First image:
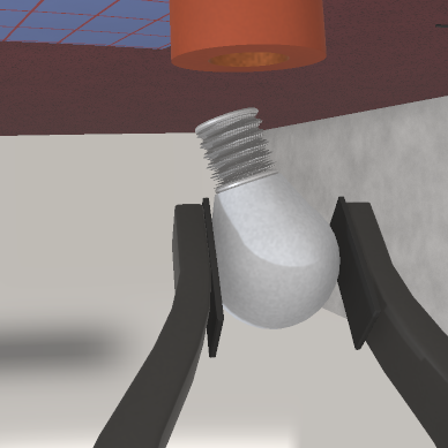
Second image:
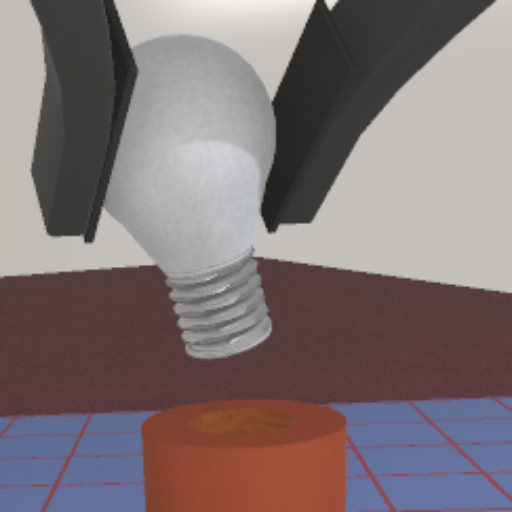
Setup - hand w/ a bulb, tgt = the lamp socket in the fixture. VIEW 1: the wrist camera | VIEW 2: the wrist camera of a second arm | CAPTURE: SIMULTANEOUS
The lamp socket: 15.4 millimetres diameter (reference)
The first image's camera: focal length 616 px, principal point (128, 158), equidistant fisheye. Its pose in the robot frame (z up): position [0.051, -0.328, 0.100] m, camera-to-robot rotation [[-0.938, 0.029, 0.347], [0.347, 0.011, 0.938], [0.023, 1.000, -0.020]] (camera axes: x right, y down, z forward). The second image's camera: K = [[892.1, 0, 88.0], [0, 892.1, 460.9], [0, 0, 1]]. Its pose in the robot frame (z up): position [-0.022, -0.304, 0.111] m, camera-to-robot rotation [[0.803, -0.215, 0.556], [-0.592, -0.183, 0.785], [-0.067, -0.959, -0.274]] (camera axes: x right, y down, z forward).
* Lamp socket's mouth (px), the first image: (248, 59)
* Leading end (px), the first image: (225, 118)
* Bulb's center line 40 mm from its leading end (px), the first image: (286, 306)
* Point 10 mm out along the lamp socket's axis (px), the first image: (251, 112)
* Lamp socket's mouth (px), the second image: (242, 421)
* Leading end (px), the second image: (228, 340)
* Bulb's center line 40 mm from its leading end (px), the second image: (158, 70)
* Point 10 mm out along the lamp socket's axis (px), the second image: (240, 352)
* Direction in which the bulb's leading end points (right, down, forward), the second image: [0.30, 0.85, 0.43]
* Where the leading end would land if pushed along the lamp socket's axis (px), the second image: (230, 404)
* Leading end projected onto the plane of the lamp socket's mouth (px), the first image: (223, 69)
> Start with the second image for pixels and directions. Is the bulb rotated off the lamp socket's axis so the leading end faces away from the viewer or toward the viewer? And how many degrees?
Away, 12.4 degrees
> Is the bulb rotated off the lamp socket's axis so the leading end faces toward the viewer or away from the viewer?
Away
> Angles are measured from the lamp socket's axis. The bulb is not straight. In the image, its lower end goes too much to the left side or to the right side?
right
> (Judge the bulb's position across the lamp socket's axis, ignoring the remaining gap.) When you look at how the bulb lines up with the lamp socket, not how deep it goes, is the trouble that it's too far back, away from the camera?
Yes
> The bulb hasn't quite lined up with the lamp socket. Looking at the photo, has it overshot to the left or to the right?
It has overshot to the left.
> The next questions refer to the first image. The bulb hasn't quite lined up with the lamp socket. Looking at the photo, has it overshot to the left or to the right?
It has overshot to the left.
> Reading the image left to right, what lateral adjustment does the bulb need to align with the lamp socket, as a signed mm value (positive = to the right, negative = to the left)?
+5.0 mm
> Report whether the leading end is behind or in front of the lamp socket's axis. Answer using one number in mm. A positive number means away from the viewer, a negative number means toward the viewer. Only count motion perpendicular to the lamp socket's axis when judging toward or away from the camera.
10.0
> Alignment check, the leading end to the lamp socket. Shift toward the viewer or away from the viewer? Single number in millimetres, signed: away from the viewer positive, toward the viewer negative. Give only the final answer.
-10.0
